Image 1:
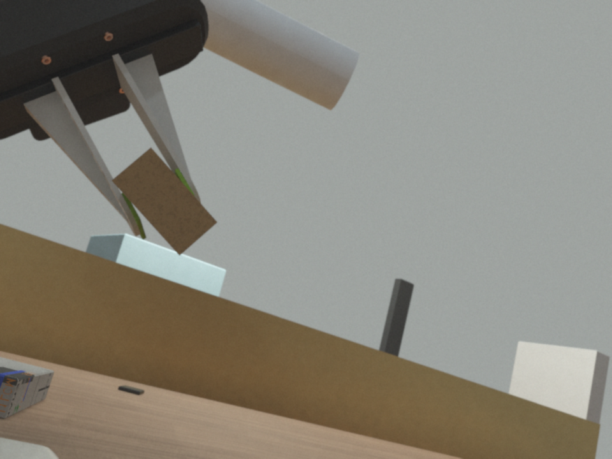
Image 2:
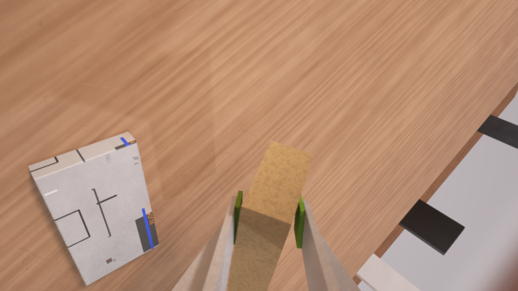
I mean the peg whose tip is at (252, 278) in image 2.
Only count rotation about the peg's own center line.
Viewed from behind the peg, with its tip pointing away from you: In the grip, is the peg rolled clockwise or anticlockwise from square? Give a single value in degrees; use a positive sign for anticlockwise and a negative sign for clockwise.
-16
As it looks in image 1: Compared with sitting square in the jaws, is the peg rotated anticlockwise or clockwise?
Anticlockwise
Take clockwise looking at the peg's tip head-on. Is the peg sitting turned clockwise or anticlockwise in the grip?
Anticlockwise
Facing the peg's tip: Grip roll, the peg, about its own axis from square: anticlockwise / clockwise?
Anticlockwise
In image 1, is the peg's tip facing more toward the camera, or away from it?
Toward
